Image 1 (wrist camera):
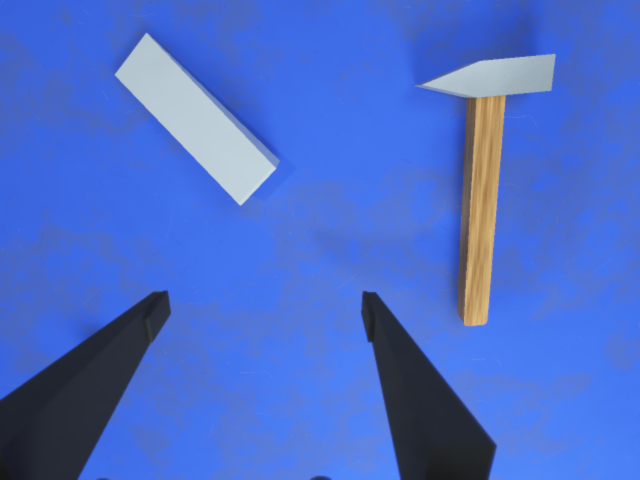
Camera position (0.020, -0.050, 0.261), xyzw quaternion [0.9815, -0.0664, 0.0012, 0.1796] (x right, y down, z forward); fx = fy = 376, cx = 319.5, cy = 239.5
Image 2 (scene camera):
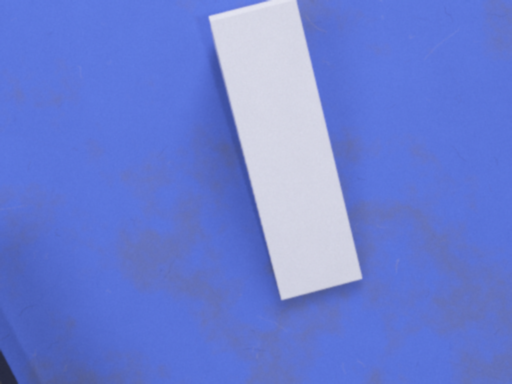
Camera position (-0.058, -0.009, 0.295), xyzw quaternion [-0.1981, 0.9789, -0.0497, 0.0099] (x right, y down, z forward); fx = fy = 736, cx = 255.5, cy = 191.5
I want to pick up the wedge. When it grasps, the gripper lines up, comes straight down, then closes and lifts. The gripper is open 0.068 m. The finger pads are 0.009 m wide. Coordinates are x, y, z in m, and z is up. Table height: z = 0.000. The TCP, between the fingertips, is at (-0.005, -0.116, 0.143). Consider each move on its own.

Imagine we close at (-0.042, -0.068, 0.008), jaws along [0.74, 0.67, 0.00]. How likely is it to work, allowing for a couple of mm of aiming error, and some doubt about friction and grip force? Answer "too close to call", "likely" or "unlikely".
likely

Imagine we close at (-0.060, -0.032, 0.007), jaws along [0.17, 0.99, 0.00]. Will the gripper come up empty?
Yes

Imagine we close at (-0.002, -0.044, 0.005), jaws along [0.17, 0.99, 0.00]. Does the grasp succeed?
No.

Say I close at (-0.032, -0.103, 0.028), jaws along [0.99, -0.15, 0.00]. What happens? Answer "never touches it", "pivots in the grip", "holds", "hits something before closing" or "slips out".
slips out

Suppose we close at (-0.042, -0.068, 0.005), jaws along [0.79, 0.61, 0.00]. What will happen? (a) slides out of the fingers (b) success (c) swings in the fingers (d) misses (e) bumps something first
b

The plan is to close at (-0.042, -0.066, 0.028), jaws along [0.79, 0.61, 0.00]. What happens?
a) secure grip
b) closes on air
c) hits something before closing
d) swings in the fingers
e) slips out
b
